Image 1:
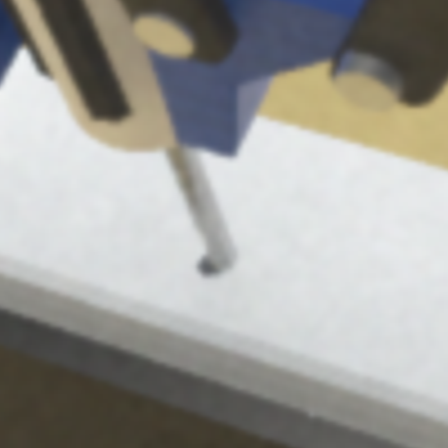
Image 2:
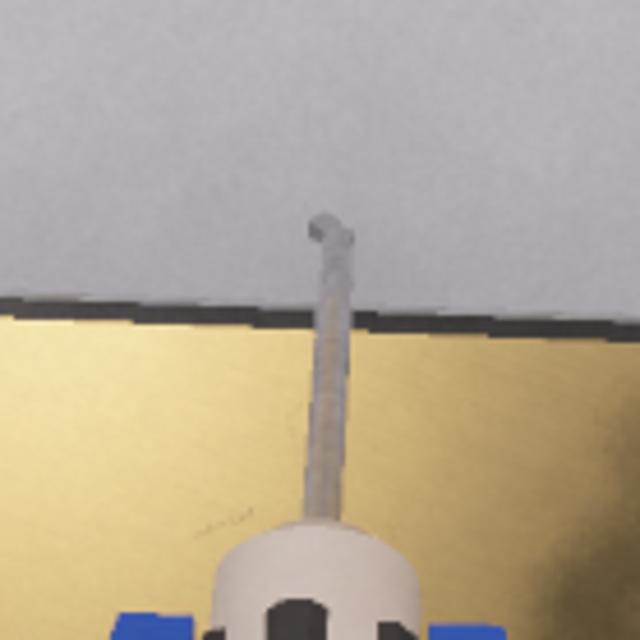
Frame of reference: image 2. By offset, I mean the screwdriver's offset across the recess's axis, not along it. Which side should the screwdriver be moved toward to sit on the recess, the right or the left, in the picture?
left
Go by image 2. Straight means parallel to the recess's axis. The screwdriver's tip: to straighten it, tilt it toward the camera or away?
Away, by 21°.
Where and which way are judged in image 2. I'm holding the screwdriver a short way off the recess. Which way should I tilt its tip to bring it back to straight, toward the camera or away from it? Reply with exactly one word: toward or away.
away
